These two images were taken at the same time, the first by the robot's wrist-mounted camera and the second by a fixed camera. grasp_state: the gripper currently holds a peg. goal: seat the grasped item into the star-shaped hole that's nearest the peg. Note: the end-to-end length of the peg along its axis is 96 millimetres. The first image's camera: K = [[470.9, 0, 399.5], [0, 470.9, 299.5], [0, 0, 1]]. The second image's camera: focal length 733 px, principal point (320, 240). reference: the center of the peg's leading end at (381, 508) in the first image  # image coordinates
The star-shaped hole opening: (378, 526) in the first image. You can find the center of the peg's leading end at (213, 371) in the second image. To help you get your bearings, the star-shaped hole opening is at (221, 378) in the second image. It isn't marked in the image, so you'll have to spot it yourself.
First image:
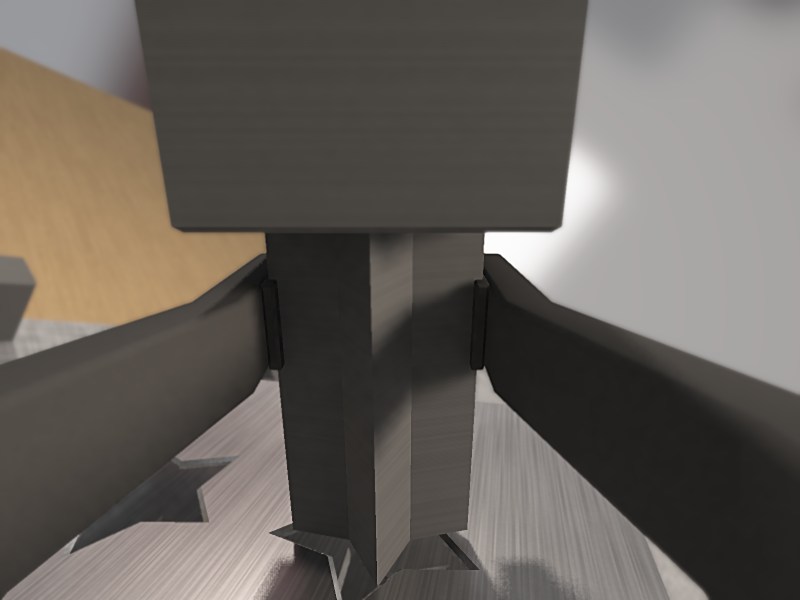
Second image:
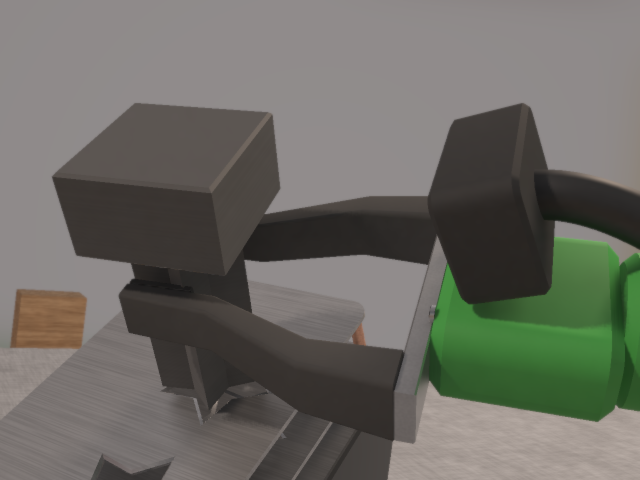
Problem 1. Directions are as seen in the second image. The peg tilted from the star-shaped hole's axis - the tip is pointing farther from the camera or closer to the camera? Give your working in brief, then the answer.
Tip at (213, 371)
50 mm back along its center line: (192, 263)
If it were straight, that would be at (175, 261)
The difference has a component of 6.0 px closer to the camera
At about 1.53 px/mm, that's 6.0 / 1.53 = 3.9 mm
Its tail end leans asin(3.9 / 50) = 4° that way, so its tip points farther from the camera
Answer: farther
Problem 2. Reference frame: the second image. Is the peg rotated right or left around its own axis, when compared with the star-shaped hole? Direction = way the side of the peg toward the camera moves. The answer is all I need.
right
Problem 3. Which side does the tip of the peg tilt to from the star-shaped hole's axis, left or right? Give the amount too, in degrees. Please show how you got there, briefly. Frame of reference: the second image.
Tip at (213, 371)
50 mm back along its center line: (192, 263)
If it were straight, that would be at (175, 261)
The difference has a component of 15.1 px right
At about 3.05 px/mm, that's 15.1 / 3.05 = 5.0 mm
Its tail end leans asin(5.0 / 50) = 6° that way, so its tip points left
Answer: left, 6 degrees
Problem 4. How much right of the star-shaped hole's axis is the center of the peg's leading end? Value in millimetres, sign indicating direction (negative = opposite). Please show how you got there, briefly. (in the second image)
Tip at (213, 371), star-shaped hole at (221, 378)
Gap along the axis ≈ 2.6 mm
Pushed straight in, it lands at (215, 376)
Its miss has a component of 5.0 px left
Scale that way ≈ 2.74 px/mm
Offset = 5.0 / 2.74 = 1.8 mm
Answer: -1.8
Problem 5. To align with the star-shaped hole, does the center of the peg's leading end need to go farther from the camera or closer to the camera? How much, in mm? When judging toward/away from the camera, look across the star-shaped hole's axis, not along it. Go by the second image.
closer, 2.0 mm
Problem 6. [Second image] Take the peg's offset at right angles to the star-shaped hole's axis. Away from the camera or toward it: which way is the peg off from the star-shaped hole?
away
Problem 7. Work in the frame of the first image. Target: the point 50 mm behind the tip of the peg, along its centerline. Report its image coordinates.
(377, 294)
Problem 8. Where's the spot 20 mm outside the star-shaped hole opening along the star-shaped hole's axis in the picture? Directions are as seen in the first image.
(377, 442)
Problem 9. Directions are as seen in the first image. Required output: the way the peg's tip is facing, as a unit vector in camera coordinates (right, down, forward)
[0.00, 0.94, 0.33]
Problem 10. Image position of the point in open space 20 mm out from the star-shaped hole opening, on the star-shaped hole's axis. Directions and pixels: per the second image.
(207, 337)
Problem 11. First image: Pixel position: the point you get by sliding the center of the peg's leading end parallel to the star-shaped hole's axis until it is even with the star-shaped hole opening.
(381, 518)
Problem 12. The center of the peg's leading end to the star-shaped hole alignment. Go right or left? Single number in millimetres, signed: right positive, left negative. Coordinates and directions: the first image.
-0.7
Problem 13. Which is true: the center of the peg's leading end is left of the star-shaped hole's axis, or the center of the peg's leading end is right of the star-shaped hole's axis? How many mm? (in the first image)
right, 0.7 mm
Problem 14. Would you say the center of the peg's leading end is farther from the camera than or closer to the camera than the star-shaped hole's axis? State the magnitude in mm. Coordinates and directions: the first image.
farther, 2.6 mm
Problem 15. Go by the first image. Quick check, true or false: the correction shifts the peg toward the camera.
True
